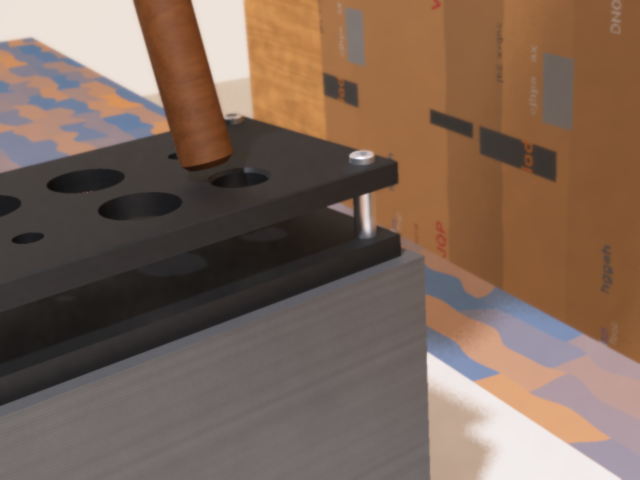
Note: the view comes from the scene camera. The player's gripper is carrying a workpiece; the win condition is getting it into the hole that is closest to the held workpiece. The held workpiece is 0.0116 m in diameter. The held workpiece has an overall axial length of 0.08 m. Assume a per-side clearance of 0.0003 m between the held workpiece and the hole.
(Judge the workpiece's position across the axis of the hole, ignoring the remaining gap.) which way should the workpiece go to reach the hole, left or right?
right

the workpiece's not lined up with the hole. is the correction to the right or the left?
to the right

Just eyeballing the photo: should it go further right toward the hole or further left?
It should go further right.

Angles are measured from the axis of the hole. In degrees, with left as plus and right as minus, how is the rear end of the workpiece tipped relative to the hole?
+9.8°

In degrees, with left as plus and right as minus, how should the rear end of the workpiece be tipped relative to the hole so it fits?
-9.8°

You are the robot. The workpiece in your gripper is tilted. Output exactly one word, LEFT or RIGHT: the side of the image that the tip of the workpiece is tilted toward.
RIGHT

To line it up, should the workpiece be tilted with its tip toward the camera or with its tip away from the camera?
Tilt it 8.7° with its tip away from the camera.
